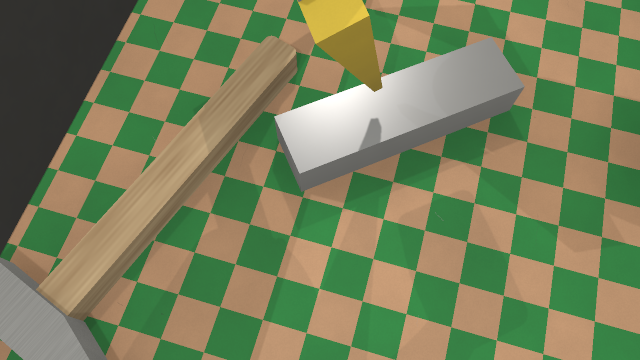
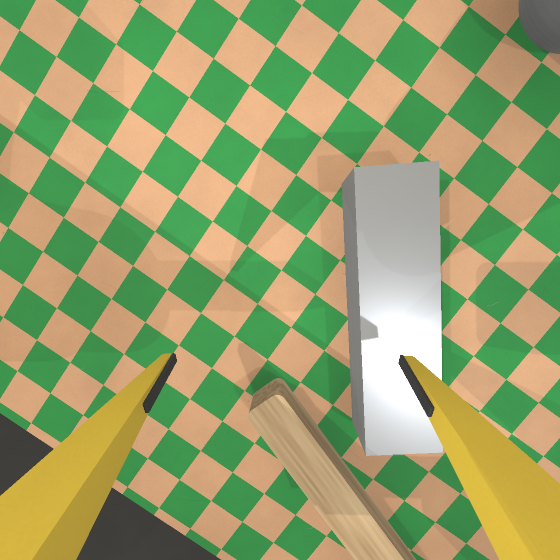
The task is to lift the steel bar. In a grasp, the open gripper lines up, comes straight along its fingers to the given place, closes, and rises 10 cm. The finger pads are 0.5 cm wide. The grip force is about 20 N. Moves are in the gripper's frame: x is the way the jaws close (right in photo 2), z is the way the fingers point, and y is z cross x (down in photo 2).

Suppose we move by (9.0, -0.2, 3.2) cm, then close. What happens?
A finger hits the steel bar on the way in.

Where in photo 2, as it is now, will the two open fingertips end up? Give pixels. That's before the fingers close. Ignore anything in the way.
(362, 313) and (545, 313)
